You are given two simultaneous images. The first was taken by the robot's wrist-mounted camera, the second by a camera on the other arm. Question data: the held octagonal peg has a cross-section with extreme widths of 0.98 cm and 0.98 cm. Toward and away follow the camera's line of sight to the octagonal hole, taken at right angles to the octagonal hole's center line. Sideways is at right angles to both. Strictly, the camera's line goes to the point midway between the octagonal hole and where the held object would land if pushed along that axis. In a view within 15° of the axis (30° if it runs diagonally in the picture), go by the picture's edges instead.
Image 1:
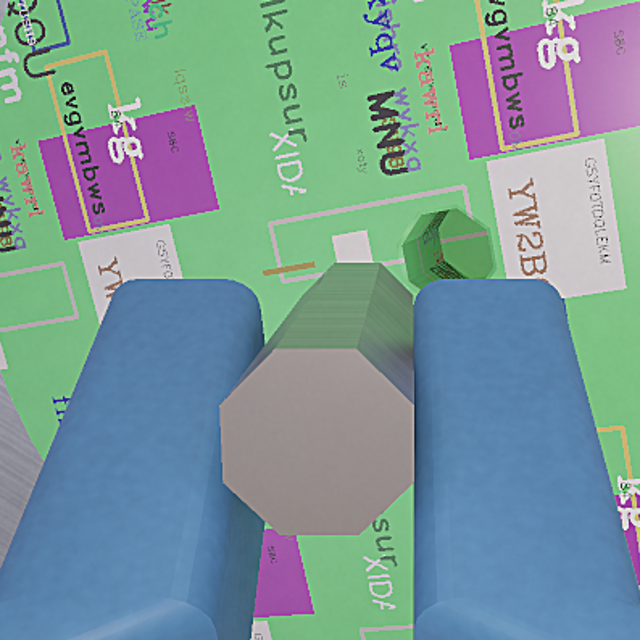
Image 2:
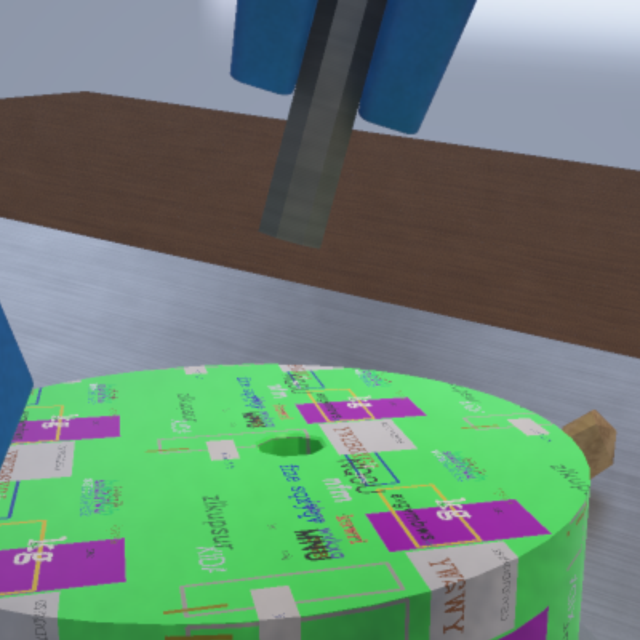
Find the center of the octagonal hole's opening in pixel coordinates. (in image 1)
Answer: (446, 256)
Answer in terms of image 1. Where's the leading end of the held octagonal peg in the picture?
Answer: (358, 318)
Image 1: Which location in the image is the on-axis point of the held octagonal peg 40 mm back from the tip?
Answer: (323, 426)
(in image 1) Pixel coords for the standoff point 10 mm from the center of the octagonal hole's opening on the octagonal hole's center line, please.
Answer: (424, 269)
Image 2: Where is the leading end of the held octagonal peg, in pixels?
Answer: (289, 239)
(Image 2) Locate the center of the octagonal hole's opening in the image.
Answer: (290, 444)
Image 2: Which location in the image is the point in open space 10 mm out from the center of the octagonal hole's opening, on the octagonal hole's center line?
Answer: (290, 386)
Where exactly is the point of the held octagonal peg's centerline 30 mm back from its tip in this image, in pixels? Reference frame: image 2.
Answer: (340, 46)
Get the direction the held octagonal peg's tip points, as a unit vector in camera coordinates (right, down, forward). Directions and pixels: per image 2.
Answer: [-0.28, 0.94, 0.18]
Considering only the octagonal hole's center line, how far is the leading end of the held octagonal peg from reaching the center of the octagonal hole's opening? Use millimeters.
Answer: 34.2 mm
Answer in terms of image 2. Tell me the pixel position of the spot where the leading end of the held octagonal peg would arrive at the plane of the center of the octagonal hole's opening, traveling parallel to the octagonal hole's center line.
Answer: (291, 445)
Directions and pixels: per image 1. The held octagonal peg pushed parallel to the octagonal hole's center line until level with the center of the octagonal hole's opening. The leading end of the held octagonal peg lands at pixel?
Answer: (447, 263)
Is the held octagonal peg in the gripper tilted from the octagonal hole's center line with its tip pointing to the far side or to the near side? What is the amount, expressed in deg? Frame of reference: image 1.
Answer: far side, 14 degrees
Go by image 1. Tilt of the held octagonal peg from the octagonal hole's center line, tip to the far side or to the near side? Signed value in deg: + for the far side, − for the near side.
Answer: 14
